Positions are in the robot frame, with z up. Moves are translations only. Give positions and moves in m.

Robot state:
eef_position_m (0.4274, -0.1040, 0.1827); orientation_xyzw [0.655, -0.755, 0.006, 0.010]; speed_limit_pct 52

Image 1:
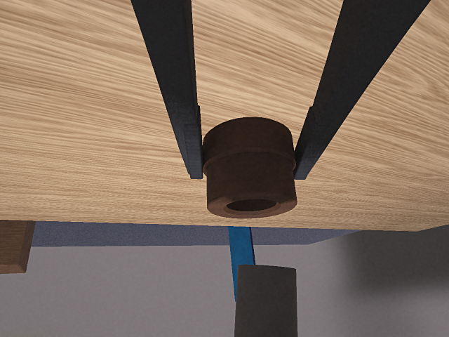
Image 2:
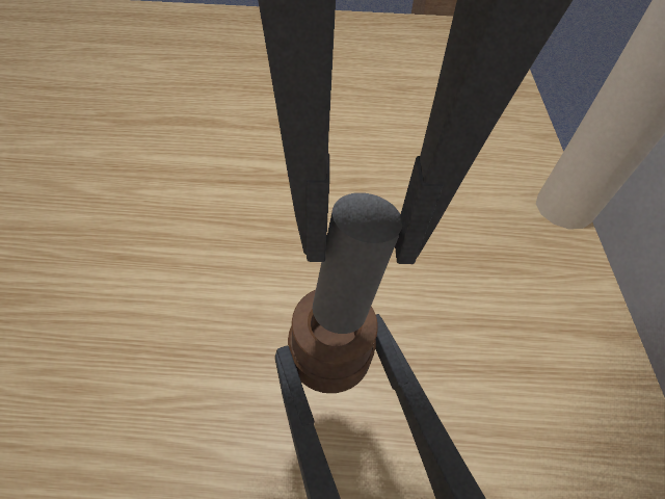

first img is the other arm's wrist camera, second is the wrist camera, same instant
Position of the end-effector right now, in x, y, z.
(0.4274, -0.1040, 0.1827)
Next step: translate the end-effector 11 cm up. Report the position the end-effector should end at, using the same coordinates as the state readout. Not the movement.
(0.4274, -0.1040, 0.2927)
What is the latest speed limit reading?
52%
